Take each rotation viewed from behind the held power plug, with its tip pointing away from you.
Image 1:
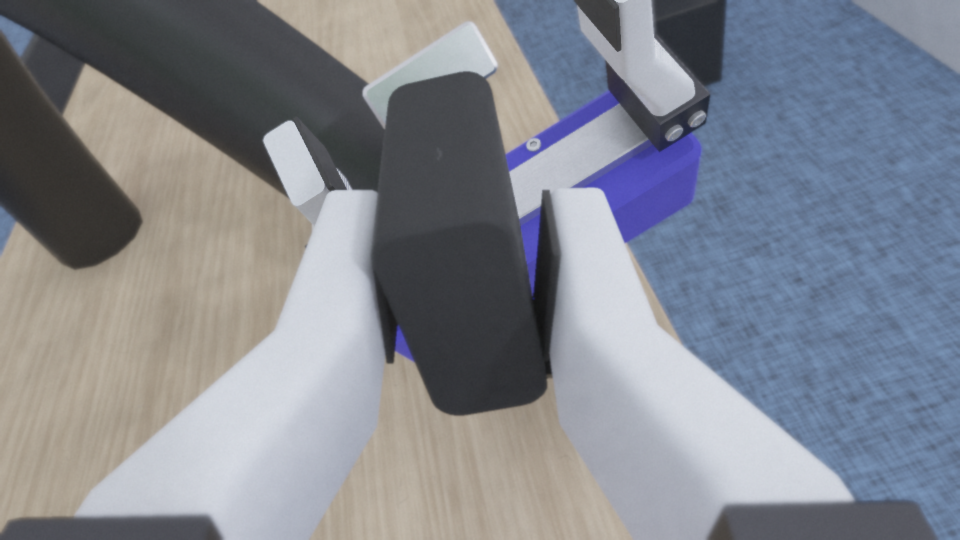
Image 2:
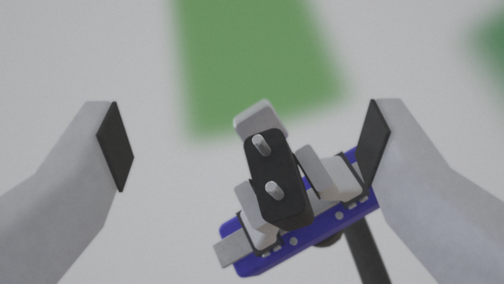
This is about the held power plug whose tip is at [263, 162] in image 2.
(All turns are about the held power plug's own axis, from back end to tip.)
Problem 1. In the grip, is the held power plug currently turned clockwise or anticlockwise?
Anticlockwise
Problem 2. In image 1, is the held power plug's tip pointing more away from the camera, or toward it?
Away
